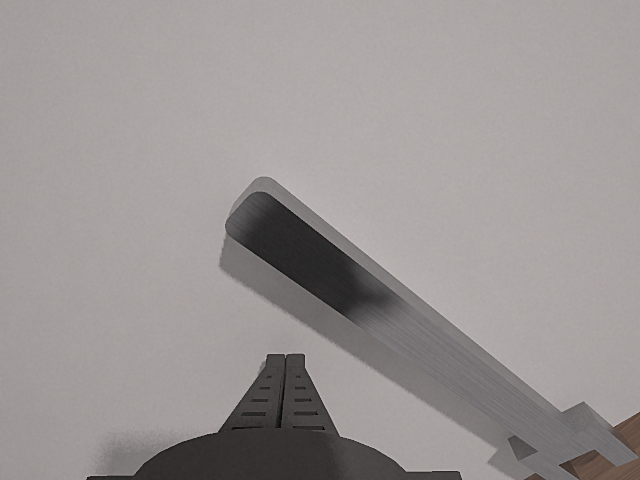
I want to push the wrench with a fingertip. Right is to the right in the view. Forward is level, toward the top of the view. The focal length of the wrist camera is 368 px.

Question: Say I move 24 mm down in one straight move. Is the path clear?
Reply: No

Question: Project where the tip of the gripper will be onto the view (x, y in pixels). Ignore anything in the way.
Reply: (289, 318)

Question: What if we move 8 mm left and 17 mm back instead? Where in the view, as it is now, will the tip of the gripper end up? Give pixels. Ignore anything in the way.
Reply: (268, 389)
